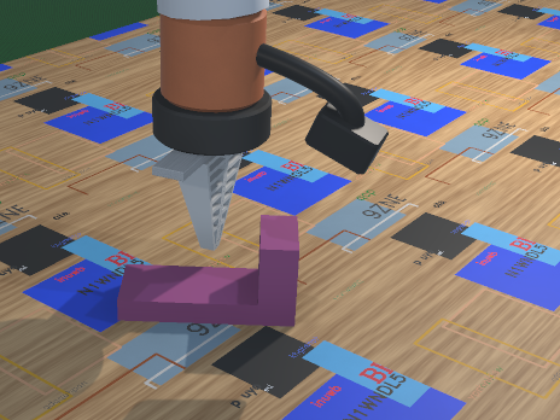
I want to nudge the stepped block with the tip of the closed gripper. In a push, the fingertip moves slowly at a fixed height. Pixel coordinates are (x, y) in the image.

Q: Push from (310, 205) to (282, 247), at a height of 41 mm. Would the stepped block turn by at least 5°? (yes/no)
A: yes
